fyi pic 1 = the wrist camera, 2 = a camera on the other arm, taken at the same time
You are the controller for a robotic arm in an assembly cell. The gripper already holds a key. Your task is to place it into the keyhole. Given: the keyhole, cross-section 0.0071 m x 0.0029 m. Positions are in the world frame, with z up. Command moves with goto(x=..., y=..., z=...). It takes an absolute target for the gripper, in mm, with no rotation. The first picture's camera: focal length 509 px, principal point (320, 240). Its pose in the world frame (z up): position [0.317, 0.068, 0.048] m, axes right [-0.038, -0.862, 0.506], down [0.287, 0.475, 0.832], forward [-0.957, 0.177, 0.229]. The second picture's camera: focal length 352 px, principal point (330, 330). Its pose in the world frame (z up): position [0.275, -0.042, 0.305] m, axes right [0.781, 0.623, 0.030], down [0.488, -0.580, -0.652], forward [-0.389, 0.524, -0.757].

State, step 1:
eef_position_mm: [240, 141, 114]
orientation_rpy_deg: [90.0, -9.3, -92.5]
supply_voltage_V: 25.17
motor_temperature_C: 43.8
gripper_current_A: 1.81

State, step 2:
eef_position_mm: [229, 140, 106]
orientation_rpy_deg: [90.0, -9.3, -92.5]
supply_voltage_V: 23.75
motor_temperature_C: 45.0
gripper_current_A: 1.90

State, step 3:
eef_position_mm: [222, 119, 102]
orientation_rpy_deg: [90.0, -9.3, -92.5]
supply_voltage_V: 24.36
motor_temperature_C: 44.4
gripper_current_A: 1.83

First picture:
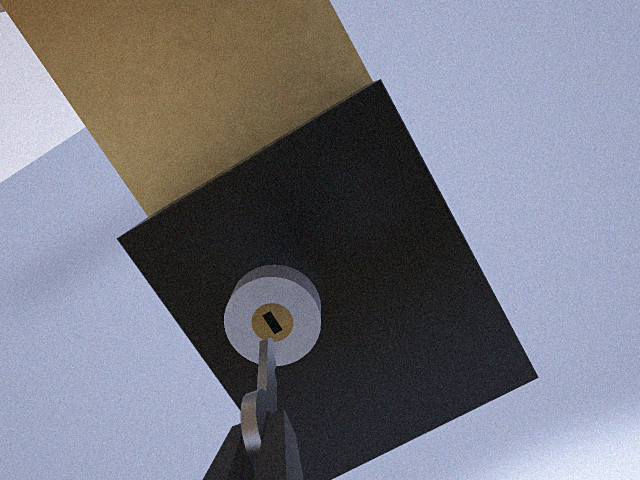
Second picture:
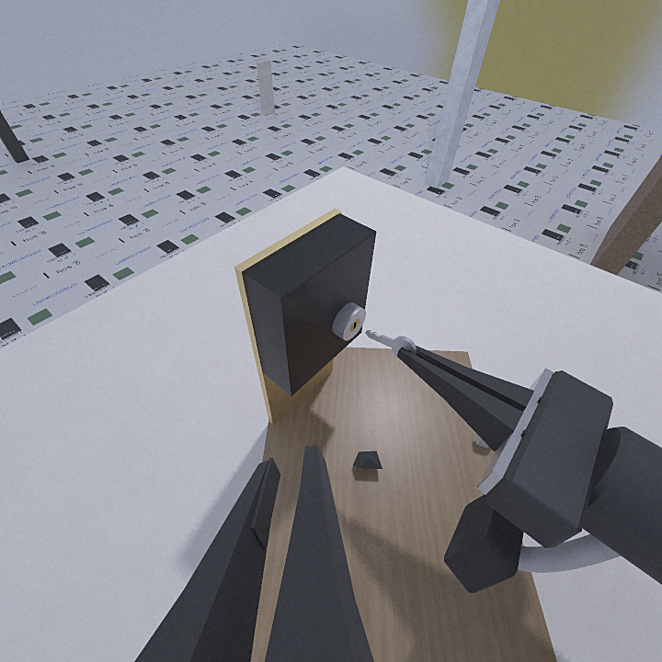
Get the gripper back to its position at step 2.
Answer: goto(x=229, y=140, z=106)
